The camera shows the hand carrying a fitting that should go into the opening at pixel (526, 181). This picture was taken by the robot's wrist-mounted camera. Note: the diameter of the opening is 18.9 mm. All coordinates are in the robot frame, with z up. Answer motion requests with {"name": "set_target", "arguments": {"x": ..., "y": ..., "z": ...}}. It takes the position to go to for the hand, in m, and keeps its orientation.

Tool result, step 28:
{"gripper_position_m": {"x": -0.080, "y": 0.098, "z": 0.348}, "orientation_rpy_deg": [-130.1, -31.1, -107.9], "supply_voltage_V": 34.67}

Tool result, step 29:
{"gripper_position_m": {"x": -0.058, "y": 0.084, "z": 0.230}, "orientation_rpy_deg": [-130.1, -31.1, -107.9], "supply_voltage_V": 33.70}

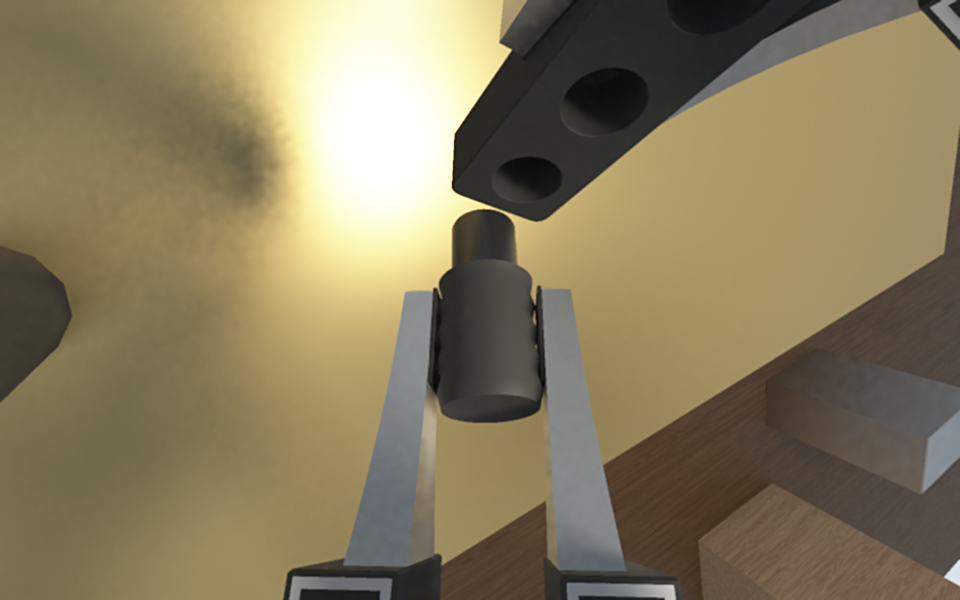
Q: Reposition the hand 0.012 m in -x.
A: {"name": "set_target", "arguments": {"x": -0.070, "y": 0.084, "z": 0.230}}
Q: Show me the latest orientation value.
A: [-130.1, -31.1, -107.9]
